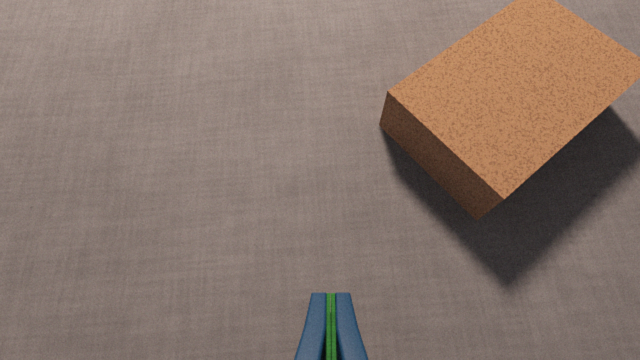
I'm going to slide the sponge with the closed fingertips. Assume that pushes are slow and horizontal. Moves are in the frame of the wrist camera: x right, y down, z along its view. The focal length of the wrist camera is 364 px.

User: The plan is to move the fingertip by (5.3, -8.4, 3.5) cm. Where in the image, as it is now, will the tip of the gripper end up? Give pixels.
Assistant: (435, 113)

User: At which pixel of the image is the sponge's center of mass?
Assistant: (506, 97)

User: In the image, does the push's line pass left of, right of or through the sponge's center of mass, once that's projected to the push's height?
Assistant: Left of it

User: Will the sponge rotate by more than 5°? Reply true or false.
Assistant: true

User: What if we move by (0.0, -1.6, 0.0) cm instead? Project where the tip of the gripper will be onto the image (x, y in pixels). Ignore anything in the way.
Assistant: (330, 268)

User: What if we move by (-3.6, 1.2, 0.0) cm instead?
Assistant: (241, 338)
